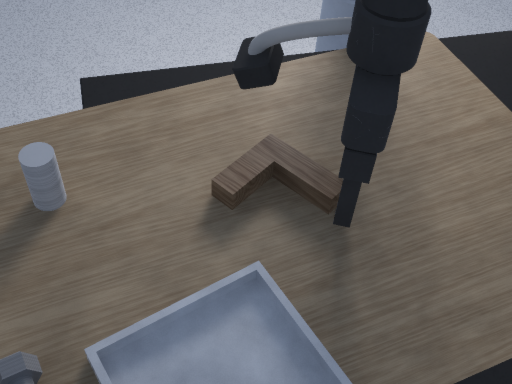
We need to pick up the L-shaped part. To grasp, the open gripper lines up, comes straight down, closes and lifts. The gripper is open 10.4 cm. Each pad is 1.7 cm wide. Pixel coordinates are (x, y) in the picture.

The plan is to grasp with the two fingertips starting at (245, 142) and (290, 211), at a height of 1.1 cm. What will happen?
It's held firmly, and lifts cleanly.
